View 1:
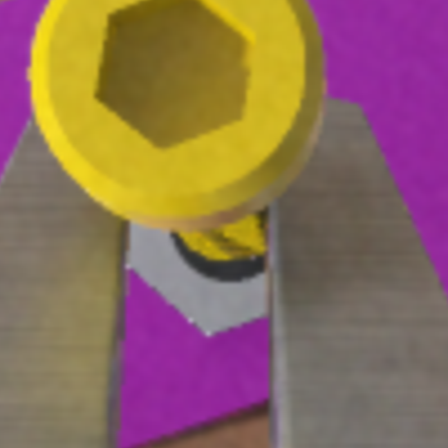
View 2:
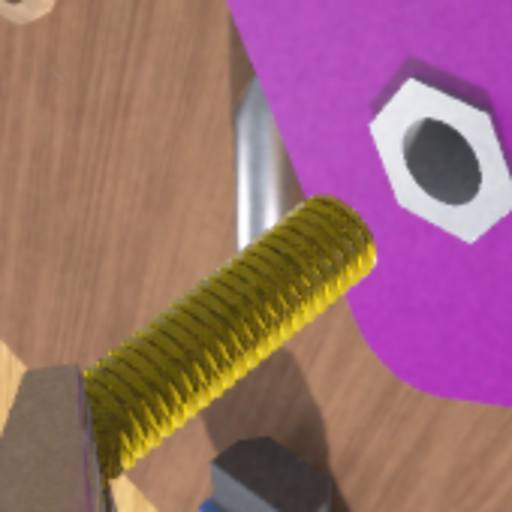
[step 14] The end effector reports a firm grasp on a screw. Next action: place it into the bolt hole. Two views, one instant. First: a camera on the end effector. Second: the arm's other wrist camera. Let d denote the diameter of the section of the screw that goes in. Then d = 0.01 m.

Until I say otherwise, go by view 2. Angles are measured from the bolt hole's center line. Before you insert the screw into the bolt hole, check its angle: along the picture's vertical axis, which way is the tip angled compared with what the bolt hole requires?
Up
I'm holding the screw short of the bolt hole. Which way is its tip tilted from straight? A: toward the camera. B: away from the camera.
A
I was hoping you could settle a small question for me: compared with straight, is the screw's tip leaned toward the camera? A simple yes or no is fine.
Yes
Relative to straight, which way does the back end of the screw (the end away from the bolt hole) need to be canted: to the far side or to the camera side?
Camera side
